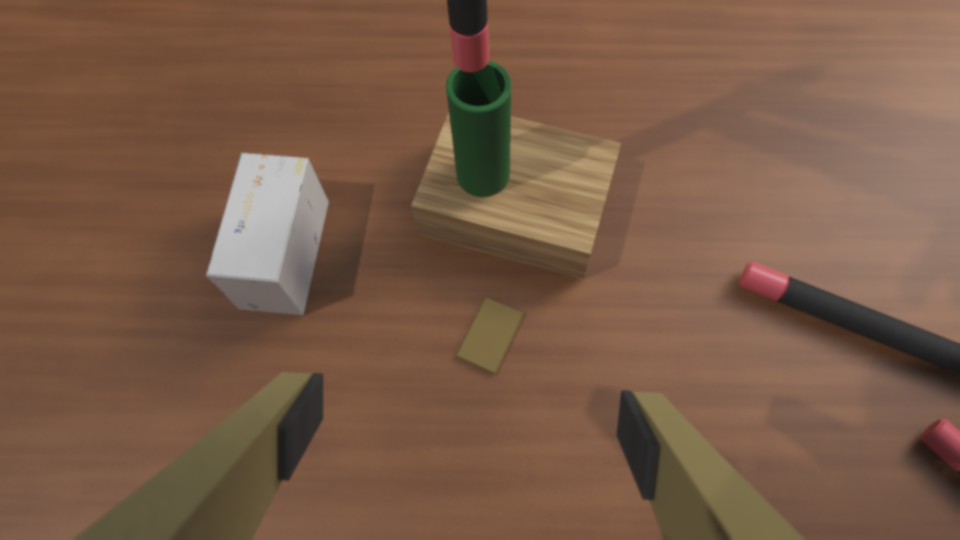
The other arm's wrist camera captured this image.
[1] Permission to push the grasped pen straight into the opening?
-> Yes. It's lined up and straight, so slide it straight in.
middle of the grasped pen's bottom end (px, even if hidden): (471, 60)
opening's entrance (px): (478, 84)
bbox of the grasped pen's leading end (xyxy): [456, 49, 485, 71]
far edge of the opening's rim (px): (477, 63)
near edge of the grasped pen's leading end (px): (471, 71)
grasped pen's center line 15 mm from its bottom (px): (468, 18)
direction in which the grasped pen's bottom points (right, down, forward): [0.02, 0.40, 0.92]
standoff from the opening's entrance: 0.012 m
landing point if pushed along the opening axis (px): (473, 89)
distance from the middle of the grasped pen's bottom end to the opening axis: 0.002 m
